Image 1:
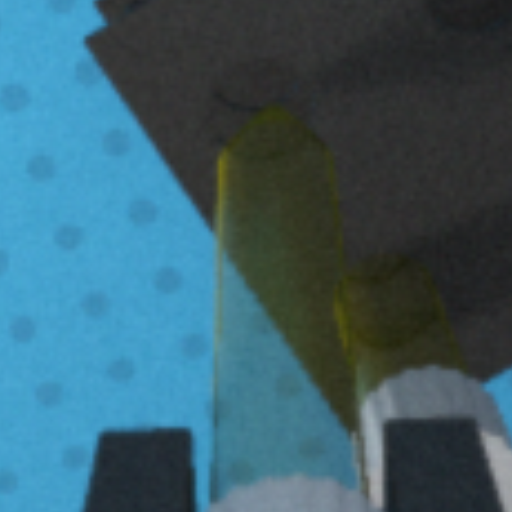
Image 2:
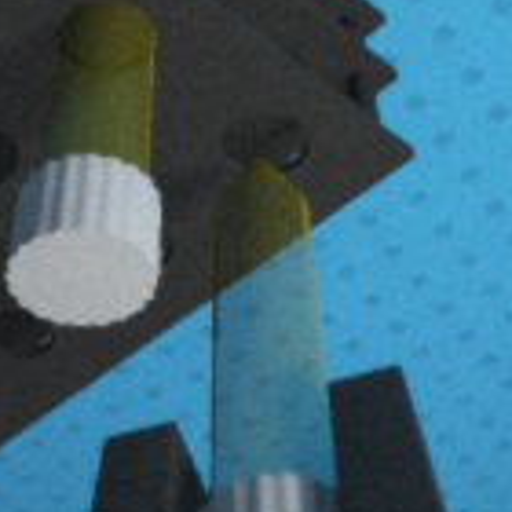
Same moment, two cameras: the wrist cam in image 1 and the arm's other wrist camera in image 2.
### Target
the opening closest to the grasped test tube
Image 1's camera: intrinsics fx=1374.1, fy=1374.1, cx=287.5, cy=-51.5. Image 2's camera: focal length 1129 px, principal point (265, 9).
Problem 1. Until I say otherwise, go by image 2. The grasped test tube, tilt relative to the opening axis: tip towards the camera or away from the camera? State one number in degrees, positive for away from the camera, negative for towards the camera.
13
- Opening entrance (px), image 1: (261, 109)
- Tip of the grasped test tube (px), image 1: (273, 115)
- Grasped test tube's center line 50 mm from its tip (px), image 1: (283, 353)
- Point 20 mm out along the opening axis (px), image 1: (270, 158)
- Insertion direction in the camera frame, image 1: [-0.07, -0.21, 0.97]
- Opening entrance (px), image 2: (264, 145)
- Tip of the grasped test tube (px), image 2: (259, 169)
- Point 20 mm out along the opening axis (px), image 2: (270, 229)
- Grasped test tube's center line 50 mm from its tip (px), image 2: (268, 368)
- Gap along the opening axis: 4.9 mm
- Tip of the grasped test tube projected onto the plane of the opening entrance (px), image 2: (258, 149)
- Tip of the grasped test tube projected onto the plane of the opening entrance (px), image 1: (271, 104)
